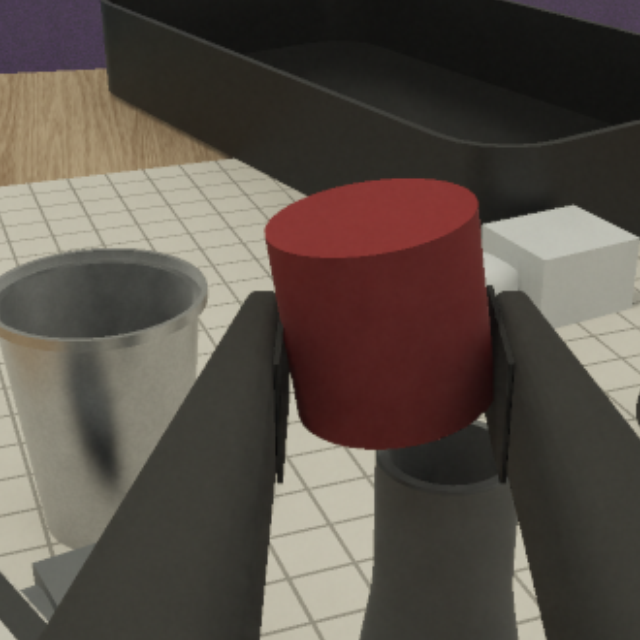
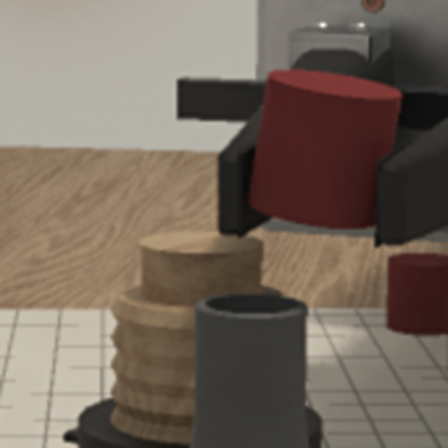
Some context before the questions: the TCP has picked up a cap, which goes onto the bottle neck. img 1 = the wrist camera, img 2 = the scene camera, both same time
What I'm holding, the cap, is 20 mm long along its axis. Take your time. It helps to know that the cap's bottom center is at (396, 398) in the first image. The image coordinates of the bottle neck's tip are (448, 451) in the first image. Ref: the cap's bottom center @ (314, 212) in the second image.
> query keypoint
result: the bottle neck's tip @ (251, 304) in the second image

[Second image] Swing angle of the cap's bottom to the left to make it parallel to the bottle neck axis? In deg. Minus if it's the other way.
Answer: -8
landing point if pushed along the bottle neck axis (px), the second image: (312, 294)

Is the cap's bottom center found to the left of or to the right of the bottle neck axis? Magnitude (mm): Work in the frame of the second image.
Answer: right, 9.2 mm

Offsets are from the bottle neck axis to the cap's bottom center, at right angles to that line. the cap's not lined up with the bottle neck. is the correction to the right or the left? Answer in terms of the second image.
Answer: to the left
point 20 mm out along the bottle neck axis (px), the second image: (253, 172)
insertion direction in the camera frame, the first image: [0.00, 0.88, 0.48]
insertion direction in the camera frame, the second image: [-0.01, 0.98, 0.19]
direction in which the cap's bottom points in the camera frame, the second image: [-0.14, 0.96, 0.25]
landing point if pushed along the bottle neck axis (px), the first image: (394, 502)
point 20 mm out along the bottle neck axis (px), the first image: (456, 293)

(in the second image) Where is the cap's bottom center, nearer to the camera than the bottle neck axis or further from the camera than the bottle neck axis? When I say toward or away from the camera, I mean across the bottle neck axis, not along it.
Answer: further

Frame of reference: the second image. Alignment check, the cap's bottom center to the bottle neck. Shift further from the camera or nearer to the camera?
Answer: nearer
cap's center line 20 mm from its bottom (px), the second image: (334, 84)

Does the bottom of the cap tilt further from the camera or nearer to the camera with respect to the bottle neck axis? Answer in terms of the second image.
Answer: further

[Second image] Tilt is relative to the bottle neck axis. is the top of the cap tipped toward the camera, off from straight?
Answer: yes
